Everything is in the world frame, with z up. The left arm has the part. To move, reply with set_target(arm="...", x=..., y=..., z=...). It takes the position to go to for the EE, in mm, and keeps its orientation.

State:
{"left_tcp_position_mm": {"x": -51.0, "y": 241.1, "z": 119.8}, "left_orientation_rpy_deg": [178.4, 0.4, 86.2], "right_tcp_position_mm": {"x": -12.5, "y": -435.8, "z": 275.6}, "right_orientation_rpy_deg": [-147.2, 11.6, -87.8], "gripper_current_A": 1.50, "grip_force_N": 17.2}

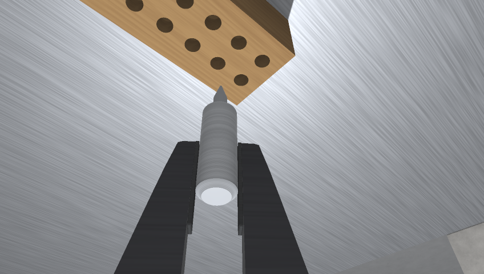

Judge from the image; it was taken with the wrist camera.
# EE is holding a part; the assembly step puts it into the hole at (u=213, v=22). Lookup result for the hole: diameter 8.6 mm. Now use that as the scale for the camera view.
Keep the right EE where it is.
set_target(arm="right", x=-12.5, y=-435.8, z=275.6)
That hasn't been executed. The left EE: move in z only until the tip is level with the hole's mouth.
set_target(arm="left", x=-51.0, y=241.1, z=77.3)
